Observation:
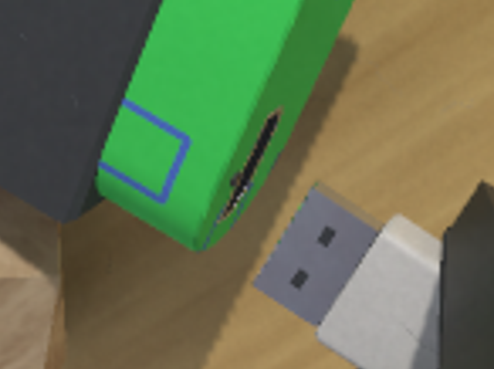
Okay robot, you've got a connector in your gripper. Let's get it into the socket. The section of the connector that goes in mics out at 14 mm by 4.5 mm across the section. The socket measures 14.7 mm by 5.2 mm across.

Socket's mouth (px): [253, 162]

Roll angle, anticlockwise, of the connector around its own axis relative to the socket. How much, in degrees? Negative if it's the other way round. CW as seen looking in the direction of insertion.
-6.1

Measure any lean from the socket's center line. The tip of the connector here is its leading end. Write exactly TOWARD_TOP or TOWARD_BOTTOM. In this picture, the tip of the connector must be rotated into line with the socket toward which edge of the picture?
TOWARD_BOTTOM

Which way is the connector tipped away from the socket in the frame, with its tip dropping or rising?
rising

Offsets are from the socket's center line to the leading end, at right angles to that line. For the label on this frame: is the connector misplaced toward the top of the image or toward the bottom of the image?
Bottom

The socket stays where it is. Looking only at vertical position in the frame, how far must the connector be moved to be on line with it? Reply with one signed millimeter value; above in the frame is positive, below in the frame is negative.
+4.7 mm
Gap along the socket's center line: 8.8 mm

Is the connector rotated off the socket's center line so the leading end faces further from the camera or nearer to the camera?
Nearer

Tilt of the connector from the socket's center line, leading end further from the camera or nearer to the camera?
Nearer
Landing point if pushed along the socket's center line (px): [219, 189]
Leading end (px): [286, 230]
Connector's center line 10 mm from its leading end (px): [361, 279]

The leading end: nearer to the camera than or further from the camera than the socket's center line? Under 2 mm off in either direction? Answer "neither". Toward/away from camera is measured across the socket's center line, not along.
Nearer
